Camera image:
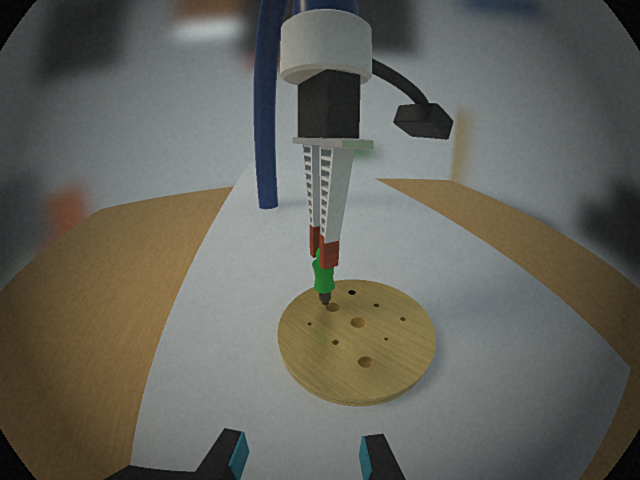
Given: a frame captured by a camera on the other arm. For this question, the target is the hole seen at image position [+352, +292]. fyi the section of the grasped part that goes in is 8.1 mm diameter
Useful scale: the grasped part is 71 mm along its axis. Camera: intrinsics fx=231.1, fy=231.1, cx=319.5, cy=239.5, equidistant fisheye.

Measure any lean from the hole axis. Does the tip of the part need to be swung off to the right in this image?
No.
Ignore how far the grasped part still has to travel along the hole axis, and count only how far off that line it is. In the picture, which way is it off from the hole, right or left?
left
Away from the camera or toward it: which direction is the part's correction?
Away from the camera.
